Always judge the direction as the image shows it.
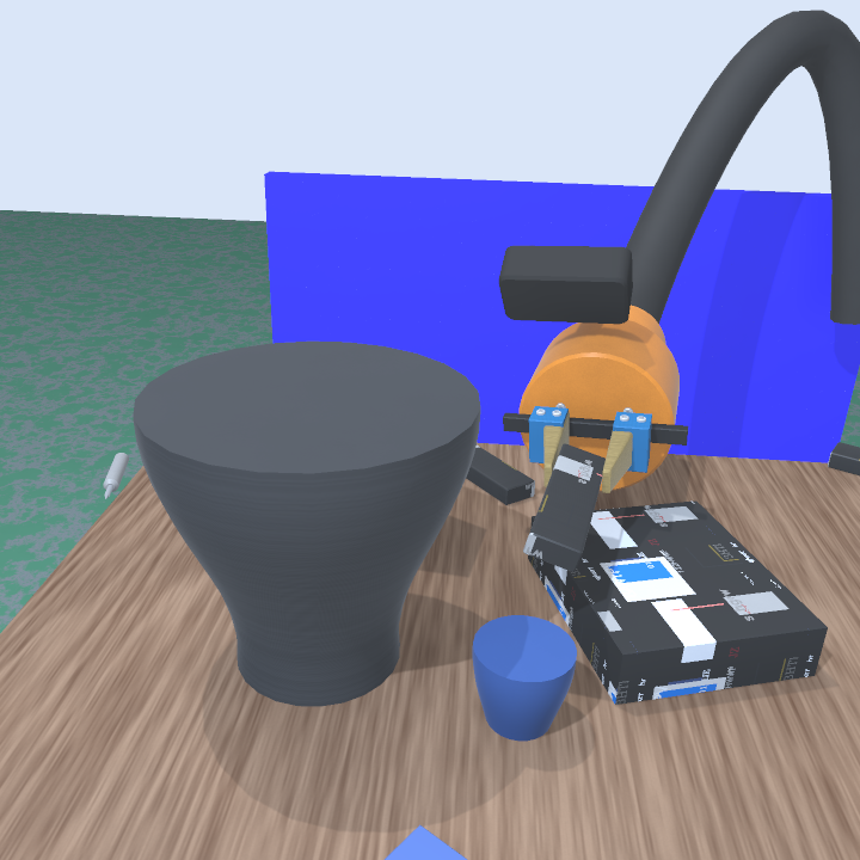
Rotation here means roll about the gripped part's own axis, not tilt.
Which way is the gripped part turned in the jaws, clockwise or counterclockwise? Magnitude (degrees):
18° clockwise

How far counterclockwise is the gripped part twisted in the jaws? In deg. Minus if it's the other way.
-18
